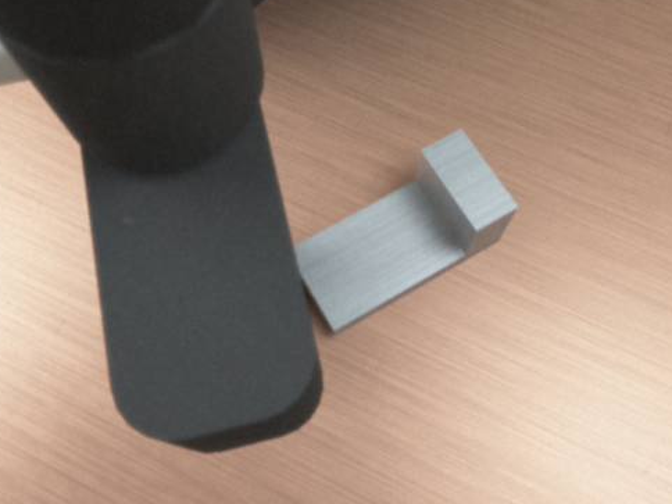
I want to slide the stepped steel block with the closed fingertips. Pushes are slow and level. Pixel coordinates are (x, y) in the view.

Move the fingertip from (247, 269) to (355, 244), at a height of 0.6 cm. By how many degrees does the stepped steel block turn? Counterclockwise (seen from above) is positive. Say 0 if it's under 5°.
0

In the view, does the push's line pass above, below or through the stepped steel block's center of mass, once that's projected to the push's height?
Through it

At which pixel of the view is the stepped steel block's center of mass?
(420, 226)

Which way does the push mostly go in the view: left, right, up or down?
right
